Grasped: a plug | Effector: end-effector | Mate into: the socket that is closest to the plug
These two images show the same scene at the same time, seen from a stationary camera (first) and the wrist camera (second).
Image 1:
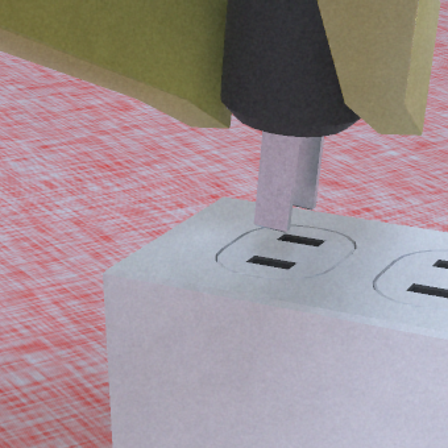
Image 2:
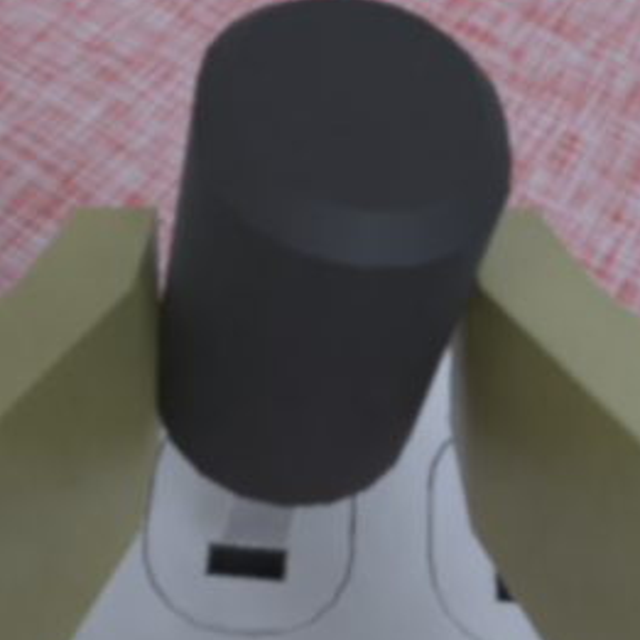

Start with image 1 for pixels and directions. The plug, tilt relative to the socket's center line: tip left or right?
Left
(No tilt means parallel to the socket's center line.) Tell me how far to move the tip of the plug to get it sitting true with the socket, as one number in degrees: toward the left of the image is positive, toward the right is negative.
-5°
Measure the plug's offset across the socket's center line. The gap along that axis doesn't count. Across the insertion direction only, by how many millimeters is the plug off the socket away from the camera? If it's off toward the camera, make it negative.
-0.8 mm
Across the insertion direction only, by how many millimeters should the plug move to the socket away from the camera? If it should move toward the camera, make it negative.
+0.8 mm
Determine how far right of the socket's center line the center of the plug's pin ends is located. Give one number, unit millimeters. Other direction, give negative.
-0.3
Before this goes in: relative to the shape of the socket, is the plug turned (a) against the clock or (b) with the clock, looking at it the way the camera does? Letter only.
a
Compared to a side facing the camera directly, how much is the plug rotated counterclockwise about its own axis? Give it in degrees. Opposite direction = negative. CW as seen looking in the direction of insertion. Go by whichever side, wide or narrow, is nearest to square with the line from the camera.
-20
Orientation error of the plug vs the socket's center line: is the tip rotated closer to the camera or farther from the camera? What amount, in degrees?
2° farther
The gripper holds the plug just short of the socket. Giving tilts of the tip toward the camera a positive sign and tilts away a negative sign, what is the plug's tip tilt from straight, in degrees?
-2°
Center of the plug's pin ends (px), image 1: [285, 217]
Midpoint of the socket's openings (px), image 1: [286, 251]
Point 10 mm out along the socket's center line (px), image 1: [287, 197]
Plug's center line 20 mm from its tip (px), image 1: [297, 106]
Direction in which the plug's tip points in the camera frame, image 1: [-0.07, 0.83, 0.55]
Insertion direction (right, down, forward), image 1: [0.01, 0.86, 0.52]
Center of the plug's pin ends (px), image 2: [254, 481]
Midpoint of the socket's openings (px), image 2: [252, 506]
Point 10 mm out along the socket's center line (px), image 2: [256, 456]
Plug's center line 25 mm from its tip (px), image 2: [292, 341]
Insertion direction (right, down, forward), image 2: [-0.07, 0.74, 0.67]
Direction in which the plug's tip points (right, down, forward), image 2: [-0.17, 0.73, 0.66]
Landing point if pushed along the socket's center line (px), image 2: [251, 513]
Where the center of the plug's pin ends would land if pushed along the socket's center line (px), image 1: [284, 252]
